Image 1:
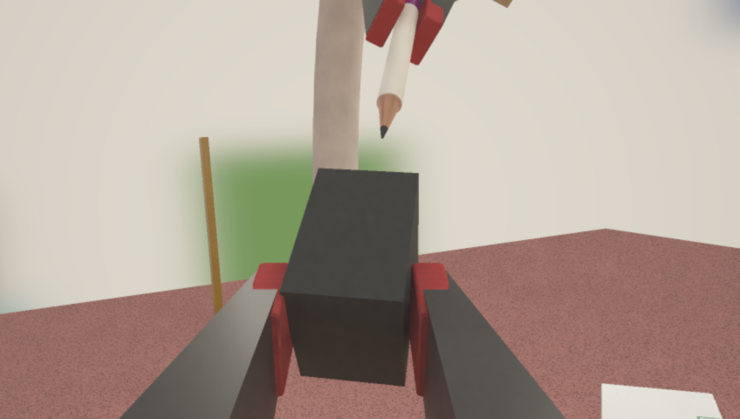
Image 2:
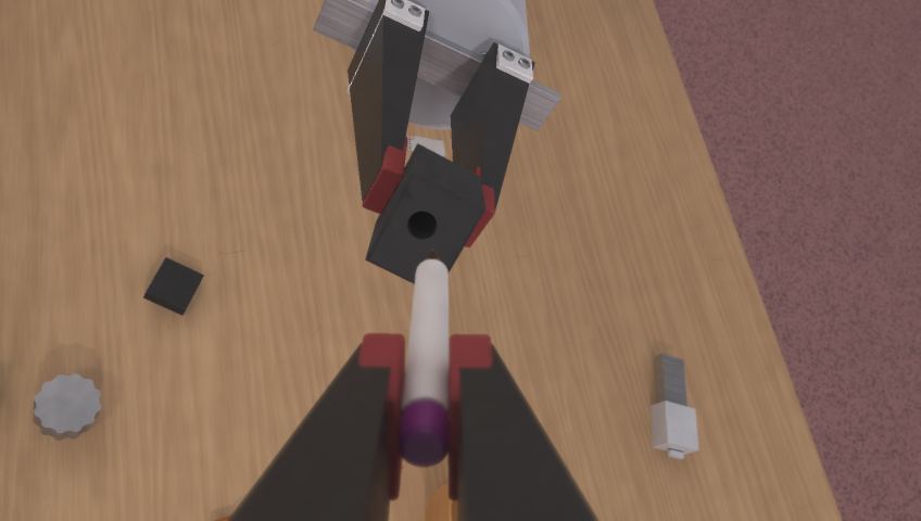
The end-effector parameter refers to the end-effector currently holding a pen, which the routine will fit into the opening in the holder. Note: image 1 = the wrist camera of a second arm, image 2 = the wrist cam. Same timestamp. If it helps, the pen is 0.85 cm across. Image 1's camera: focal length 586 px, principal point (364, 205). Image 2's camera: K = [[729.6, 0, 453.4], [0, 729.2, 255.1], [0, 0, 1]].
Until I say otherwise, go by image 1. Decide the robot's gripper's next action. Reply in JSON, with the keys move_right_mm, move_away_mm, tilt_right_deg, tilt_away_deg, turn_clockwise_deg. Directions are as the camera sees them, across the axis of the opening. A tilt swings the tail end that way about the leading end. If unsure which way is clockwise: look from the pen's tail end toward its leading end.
{"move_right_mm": 3.3, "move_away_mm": 2.9, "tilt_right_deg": 0, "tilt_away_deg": 0, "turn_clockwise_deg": 0}
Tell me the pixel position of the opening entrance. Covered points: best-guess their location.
(380, 206)
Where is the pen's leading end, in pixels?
(382, 137)
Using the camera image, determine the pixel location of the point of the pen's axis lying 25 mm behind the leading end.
(391, 92)
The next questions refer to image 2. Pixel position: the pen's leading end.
(433, 249)
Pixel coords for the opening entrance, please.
(422, 225)
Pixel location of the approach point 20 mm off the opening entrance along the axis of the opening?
(420, 246)
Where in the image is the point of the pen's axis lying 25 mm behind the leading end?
(431, 284)
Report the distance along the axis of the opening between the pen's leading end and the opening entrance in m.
0.027 m
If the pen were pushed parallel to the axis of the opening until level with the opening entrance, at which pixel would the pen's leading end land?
(434, 219)
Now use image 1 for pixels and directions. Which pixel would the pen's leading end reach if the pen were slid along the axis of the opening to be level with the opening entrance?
(369, 197)
